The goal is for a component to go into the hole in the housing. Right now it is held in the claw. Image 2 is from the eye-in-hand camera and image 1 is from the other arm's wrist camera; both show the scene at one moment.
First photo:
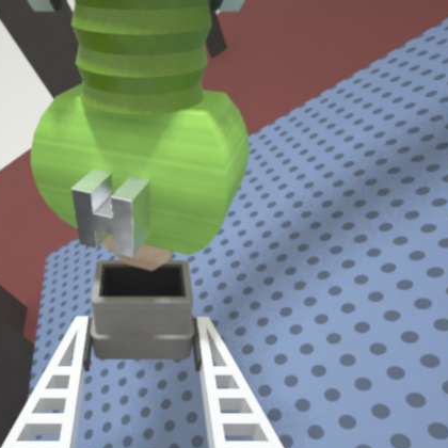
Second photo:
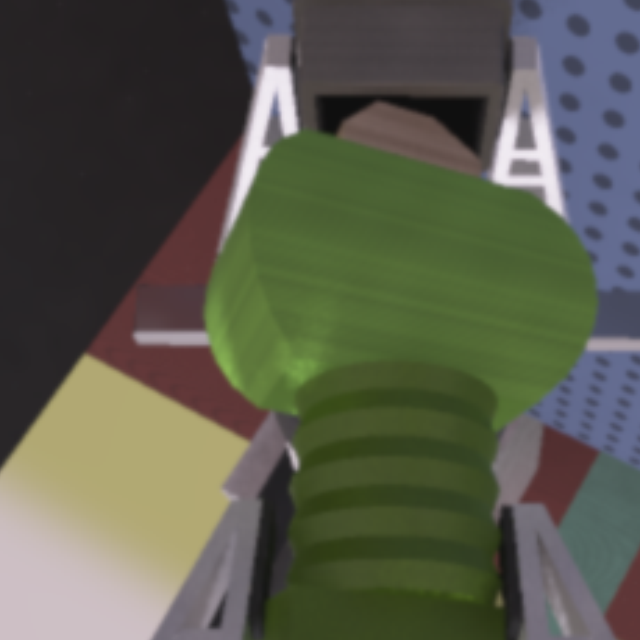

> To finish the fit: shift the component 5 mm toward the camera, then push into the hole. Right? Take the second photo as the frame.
No. That move goes the wrong way. Turn the component 22 degrees counterclockwise, as seen from its tail end. Shift the component 5 mm away from the camera. Then slide it straight in.

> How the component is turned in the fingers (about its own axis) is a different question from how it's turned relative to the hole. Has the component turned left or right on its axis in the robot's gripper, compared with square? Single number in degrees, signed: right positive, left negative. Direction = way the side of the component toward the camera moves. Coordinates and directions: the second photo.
+22

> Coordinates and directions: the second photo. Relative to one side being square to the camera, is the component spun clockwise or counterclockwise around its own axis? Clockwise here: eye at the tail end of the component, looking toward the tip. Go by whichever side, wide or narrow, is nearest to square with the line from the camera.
Clockwise
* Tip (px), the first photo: (141, 263)
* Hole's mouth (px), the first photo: (142, 279)
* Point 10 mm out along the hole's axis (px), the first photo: (142, 251)
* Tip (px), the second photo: (399, 120)
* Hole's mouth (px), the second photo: (400, 131)
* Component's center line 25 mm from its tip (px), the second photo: (397, 276)
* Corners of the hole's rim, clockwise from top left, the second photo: (319, 98), (483, 99), (474, 162), (325, 160)
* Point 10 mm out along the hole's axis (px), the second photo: (399, 189)
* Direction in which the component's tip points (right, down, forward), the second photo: [0.02, -0.95, 0.30]
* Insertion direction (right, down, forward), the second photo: [0.02, -0.95, 0.30]
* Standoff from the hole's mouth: 2 mm
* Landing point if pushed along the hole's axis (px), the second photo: (400, 107)
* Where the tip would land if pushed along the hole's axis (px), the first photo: (141, 268)
